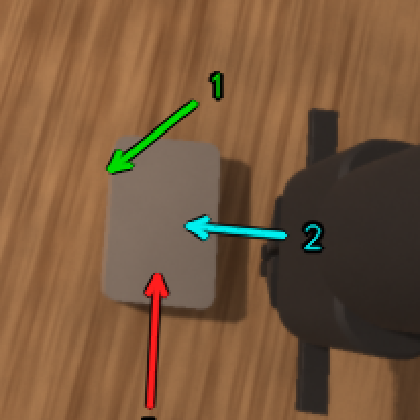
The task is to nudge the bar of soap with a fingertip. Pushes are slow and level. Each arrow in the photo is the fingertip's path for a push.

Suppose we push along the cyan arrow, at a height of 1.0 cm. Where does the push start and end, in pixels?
From (283, 235) to (189, 226)

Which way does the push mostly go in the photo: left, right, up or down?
left

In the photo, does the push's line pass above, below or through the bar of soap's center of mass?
Through it

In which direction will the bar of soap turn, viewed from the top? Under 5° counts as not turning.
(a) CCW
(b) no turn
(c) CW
b
